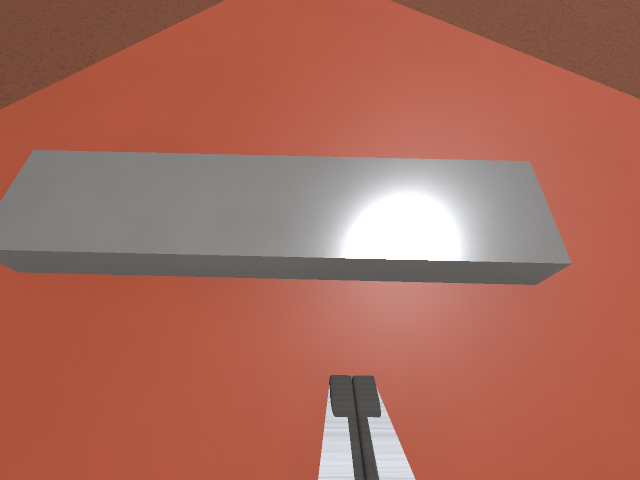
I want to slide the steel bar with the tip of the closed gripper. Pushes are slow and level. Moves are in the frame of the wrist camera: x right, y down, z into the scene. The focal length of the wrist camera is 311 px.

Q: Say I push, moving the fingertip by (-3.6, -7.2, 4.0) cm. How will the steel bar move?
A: It slides along with almost no turn.

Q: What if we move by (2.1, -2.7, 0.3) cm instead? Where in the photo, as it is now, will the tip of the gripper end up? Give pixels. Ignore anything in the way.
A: (419, 296)

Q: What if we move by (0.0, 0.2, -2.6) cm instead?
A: (362, 455)

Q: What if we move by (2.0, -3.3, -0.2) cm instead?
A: (421, 279)
